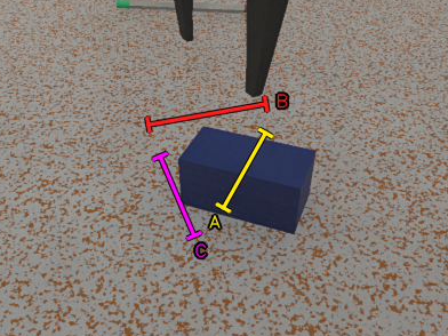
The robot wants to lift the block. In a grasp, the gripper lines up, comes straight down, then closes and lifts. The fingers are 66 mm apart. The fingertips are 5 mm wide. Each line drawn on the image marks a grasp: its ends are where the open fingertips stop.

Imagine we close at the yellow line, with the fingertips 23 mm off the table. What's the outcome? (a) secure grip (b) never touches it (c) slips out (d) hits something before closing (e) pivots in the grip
a
